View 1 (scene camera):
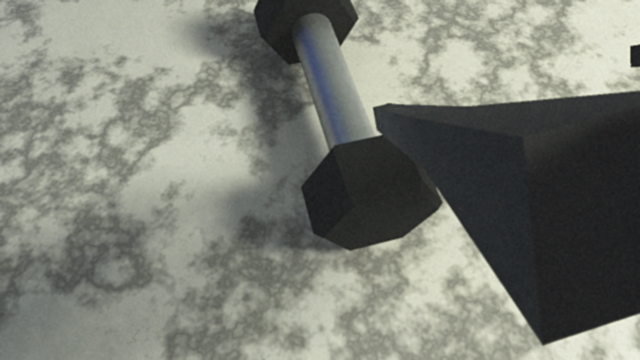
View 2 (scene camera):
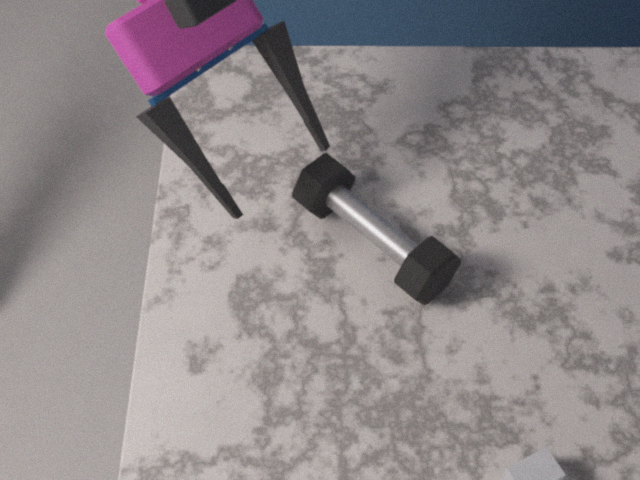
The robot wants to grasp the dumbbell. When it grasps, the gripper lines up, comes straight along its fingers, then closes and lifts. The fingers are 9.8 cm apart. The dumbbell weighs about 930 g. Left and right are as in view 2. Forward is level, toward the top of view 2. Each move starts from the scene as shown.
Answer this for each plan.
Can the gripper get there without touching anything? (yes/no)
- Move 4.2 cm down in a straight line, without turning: no
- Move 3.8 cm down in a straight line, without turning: no
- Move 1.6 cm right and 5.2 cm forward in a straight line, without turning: yes
